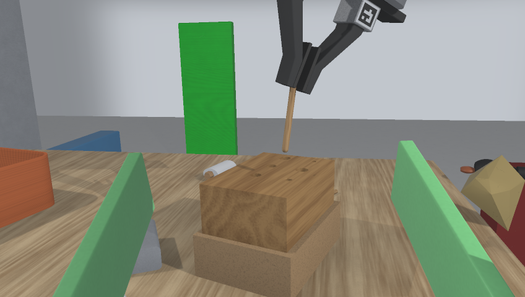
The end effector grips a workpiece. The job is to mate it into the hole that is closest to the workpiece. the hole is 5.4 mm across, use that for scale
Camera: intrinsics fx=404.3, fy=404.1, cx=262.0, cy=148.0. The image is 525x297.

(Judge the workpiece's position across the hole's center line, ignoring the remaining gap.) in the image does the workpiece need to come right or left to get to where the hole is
right

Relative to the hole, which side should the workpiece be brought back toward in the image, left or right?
Right

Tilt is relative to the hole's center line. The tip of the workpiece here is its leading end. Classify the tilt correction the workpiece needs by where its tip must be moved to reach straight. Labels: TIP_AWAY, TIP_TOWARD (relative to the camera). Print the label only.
TIP_AWAY

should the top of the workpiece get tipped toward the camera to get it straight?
yes

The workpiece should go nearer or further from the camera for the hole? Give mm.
Nearer, 6.1 mm.

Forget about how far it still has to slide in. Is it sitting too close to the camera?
No

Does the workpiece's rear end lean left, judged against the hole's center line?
No

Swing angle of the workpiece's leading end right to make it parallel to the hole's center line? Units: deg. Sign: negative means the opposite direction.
8

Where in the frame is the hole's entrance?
(287, 179)

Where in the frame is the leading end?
(284, 152)

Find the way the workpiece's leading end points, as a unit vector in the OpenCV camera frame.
[-0.13, 0.99, -0.08]

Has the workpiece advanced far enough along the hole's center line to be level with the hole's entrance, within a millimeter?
No

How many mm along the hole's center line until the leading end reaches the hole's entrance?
16.7 mm

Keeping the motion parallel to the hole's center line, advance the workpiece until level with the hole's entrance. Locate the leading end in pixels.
(284, 176)

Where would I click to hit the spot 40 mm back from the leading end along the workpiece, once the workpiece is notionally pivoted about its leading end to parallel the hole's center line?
(284, 91)

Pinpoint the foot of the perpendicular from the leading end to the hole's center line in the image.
(287, 154)
